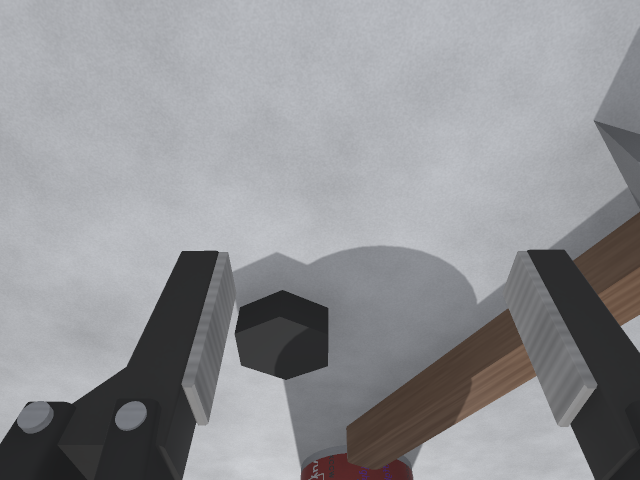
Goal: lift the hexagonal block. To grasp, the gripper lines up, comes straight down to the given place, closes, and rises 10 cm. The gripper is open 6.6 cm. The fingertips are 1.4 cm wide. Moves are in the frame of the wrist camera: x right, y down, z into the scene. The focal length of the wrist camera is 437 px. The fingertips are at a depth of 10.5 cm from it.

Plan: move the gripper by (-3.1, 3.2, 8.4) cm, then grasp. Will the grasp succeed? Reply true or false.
true

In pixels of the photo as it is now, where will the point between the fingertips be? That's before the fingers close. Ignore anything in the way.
(275, 331)

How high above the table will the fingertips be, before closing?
0.7 cm

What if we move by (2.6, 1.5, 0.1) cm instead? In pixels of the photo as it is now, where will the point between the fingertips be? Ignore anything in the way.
(478, 333)

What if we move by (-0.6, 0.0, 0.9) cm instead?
(341, 270)

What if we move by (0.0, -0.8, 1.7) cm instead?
(363, 240)

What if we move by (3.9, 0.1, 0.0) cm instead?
(530, 277)

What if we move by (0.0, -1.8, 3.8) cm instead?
(356, 209)

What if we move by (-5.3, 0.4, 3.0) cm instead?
(187, 278)

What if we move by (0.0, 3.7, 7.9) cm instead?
(348, 345)

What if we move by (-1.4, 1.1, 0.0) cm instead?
(313, 316)
